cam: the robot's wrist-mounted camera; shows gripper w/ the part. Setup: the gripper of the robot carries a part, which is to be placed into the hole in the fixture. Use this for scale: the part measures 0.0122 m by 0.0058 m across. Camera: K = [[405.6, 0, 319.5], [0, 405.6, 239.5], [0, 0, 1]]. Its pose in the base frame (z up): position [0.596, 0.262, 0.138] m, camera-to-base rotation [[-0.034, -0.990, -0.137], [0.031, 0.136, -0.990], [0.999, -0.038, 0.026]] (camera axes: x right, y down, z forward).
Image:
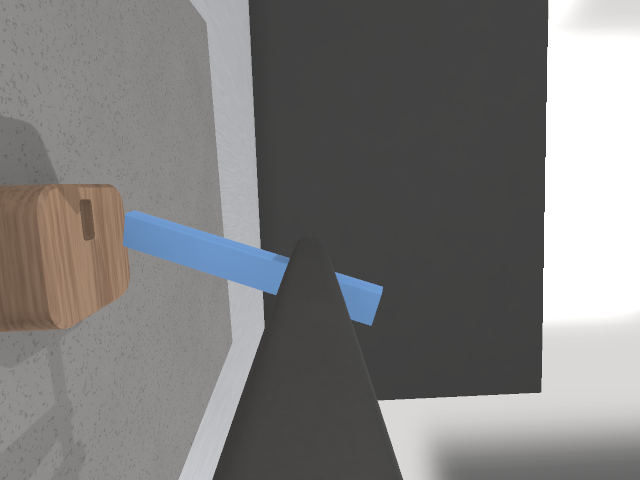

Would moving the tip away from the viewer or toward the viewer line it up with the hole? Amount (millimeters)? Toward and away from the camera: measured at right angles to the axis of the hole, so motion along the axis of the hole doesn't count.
1.0 mm toward

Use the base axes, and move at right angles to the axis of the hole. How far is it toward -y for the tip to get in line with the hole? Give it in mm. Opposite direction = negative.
-0.7

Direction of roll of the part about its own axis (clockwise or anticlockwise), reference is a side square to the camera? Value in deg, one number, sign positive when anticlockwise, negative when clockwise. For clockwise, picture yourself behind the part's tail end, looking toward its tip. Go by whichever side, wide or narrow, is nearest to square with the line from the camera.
27

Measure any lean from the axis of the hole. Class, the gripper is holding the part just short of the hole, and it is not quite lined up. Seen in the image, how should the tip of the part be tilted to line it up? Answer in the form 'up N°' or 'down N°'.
down 18°

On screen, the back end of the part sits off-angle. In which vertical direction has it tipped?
Down

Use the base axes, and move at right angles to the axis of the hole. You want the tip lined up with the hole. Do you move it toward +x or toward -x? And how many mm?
3.5 mm +x

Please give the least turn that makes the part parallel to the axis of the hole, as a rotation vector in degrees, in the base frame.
[11, 17, 0]

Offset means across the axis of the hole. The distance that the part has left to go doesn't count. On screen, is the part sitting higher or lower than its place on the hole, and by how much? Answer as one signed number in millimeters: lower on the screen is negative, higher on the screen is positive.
-3.4 mm

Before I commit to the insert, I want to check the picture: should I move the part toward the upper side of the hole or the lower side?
Move it toward the upper side in the picture.

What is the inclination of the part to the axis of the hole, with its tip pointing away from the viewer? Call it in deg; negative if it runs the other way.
10

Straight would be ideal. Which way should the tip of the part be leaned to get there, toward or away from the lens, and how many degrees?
Toward the lens, 10°

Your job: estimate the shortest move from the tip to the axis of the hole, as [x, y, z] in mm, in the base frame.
[3.5, 0.7, 0.0]

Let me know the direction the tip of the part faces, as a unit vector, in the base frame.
[0.30, -0.19, -0.94]

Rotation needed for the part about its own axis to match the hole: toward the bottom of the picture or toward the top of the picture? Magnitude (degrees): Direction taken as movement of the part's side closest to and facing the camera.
12° up
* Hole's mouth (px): (87, 219)
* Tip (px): (129, 228)
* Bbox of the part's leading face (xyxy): [122, 209, 136, 247]
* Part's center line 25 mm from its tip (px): (196, 249)
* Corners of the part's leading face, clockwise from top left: (125, 213), (136, 209), (133, 241), (122, 247)
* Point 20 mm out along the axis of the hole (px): (147, 217)
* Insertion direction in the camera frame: [-1.00, 0.04, -0.03]
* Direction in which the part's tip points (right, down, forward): [-0.95, -0.28, 0.13]

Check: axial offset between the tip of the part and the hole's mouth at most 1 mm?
No
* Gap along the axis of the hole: 13.4 mm
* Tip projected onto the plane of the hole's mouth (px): (89, 229)
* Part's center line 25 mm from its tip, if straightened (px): (203, 225)
